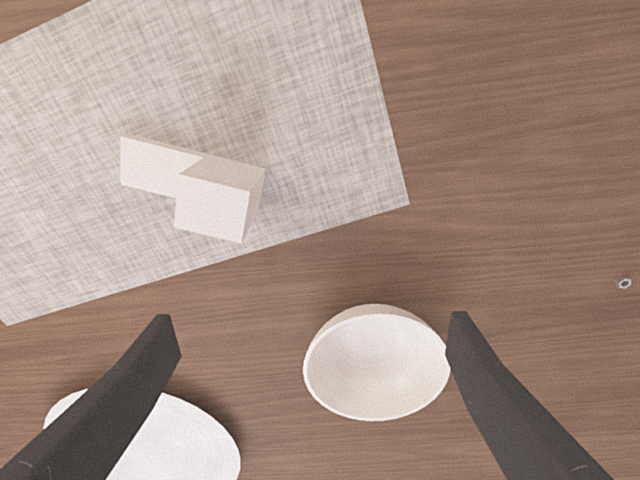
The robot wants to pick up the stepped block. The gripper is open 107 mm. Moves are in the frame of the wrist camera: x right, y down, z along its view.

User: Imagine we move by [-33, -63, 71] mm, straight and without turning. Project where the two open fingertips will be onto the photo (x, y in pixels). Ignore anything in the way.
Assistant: [172, 199] and [347, 195]

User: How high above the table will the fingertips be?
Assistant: 75 mm

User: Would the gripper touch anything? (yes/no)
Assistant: no

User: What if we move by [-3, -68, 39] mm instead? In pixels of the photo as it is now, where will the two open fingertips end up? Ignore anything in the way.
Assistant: [202, 183] and [411, 178]

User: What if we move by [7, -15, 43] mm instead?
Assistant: [224, 284] and [429, 281]
